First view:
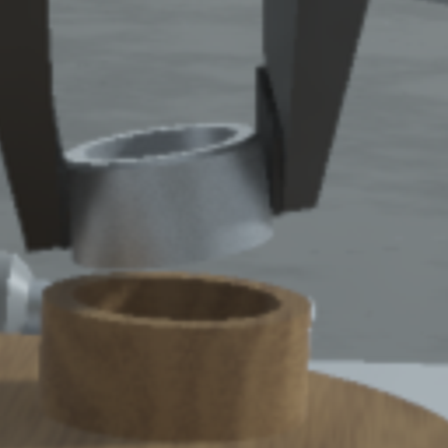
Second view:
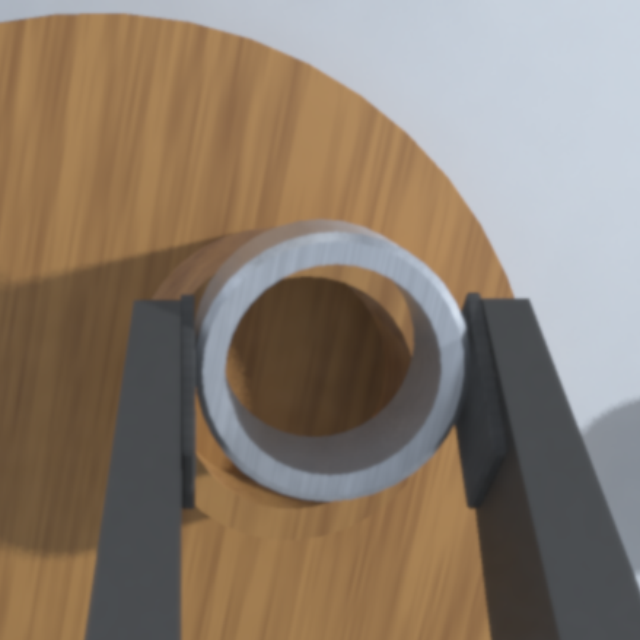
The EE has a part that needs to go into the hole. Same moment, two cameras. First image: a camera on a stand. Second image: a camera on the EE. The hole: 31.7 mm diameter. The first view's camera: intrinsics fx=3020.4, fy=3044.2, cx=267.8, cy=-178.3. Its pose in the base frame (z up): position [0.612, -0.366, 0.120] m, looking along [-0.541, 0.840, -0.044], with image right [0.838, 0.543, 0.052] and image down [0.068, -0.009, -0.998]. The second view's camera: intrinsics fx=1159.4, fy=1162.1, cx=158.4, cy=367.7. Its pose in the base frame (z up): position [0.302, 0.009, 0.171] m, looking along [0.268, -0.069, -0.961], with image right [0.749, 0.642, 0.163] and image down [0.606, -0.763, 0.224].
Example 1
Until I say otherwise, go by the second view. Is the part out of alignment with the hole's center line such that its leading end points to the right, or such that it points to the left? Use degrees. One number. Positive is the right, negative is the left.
+10
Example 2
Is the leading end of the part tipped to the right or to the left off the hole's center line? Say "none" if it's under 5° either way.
Right
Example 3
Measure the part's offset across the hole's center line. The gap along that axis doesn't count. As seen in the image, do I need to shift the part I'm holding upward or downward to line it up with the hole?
downward
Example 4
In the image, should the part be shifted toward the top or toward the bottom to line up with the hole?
Toward the bottom
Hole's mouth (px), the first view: x=176, y=298
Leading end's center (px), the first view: x=173, y=245
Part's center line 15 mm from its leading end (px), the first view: x=160, y=148
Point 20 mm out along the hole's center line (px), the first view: x=183, y=165
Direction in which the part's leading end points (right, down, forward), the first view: [0.13, 0.99, 0.06]
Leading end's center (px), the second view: x=316, y=343
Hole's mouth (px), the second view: x=300, y=395
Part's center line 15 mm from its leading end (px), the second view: x=332, y=370
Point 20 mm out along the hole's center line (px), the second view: x=349, y=437
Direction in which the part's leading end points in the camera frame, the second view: [0.02, -0.22, 0.98]
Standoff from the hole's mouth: 6 mm
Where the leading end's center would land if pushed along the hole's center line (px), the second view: x=302, y=333
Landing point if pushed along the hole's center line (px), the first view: x=171, y=287
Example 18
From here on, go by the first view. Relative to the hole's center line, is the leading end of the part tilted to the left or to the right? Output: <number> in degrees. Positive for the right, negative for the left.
+10
